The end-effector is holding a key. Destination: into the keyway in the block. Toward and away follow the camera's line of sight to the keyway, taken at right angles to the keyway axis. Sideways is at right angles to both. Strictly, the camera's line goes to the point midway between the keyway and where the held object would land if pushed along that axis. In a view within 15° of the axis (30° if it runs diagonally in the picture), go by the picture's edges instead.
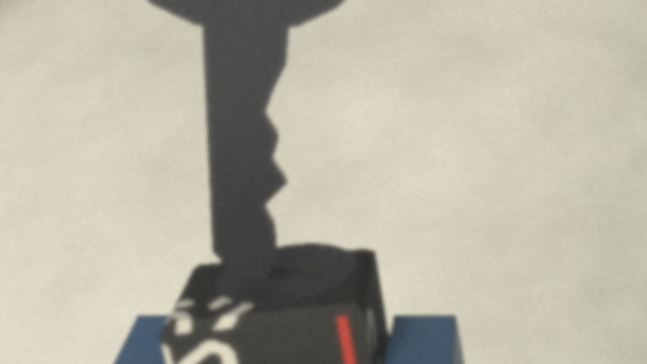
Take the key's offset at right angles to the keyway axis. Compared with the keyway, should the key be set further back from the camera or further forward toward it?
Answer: Further back
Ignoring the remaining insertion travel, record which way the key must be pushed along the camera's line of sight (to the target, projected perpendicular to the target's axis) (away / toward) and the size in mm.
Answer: Away, 1.3 mm
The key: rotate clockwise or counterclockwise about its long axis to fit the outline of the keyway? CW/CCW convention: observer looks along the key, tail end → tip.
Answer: Clockwise
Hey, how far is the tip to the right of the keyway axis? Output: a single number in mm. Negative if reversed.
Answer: -3.0
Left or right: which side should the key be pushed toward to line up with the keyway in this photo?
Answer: right
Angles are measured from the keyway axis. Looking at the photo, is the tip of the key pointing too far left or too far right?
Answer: It's pointing too far left.
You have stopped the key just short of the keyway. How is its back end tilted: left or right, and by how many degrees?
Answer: Right, 9°
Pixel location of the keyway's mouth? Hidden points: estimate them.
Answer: (287, 272)
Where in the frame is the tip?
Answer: (253, 275)
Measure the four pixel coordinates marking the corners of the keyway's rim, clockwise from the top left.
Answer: (248, 271), (329, 263), (326, 273), (243, 281)
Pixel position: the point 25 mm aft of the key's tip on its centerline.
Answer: (246, 17)
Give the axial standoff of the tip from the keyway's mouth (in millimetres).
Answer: 1.0 mm
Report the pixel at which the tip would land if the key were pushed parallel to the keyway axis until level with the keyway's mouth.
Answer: (255, 284)
